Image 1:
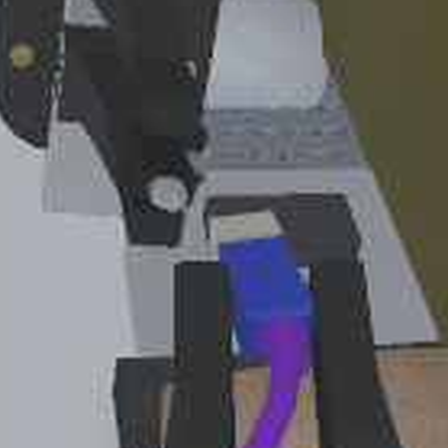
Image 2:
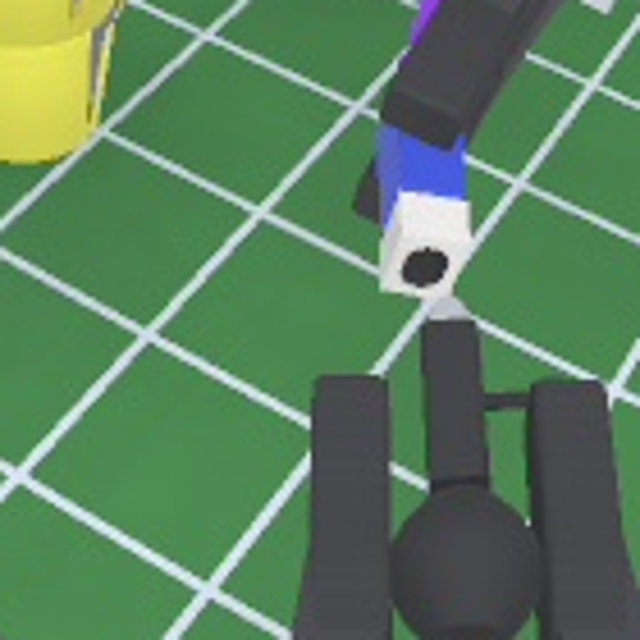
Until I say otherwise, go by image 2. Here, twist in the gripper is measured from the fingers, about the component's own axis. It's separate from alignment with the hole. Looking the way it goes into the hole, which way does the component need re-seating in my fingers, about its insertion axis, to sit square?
Clockwise
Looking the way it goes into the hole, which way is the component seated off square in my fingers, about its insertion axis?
Counterclockwise
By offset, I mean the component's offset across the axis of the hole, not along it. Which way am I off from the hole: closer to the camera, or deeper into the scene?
Closer to the camera.
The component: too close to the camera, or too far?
Too close
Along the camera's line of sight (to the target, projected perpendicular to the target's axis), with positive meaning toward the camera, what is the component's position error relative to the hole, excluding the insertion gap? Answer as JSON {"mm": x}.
{"mm": 7.4}
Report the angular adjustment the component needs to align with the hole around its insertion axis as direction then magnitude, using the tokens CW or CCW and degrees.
CW 20
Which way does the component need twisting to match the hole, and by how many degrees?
Clockwise, 20°
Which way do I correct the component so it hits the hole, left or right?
left
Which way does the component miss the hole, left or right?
right
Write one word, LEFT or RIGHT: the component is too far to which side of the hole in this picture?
RIGHT
